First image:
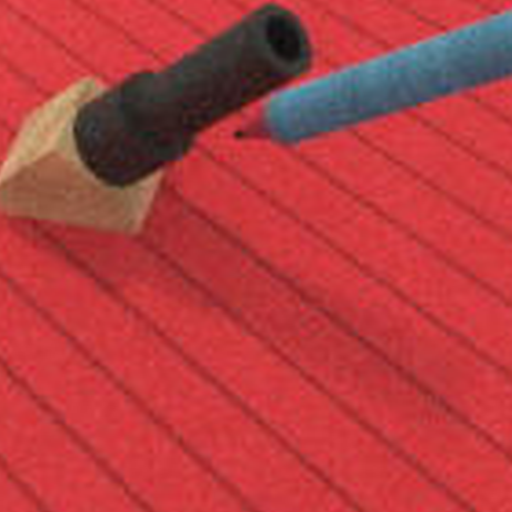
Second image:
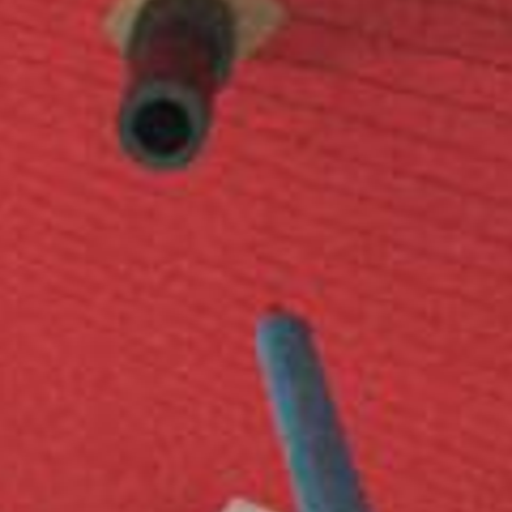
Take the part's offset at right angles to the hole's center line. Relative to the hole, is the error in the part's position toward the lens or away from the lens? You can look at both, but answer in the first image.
Toward the lens
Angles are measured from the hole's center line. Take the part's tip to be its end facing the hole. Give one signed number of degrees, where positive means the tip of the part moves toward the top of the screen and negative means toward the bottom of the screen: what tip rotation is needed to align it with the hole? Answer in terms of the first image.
-8
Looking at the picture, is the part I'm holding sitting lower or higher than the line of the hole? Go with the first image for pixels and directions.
lower
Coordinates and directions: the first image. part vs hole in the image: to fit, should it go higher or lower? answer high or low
high
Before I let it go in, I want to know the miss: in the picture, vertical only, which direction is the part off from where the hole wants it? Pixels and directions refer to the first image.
Down
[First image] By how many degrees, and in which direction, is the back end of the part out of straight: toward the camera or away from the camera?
3°, toward the camera
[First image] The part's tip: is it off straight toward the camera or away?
Away, by 3°.
